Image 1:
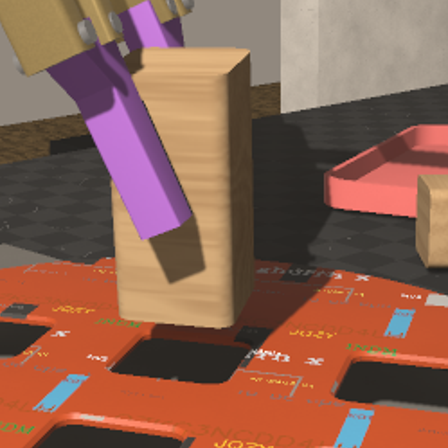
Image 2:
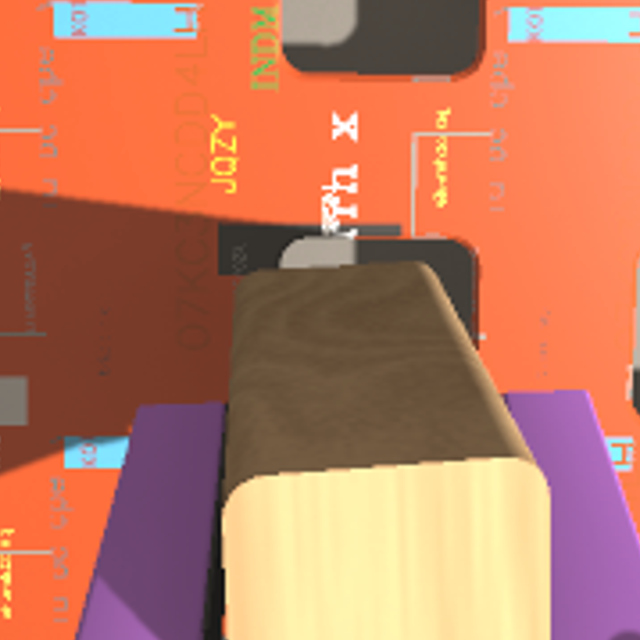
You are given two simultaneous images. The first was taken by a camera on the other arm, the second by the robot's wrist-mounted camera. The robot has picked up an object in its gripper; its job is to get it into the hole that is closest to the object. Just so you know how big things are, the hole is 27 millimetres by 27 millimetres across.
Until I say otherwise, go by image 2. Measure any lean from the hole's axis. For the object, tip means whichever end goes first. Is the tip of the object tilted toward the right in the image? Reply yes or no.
no
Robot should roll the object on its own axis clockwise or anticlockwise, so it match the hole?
clockwise
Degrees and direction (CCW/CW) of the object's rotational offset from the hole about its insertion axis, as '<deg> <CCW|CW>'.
2 CCW
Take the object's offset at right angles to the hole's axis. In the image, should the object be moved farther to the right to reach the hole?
Yes
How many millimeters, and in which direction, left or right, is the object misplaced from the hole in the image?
5.0 mm, left
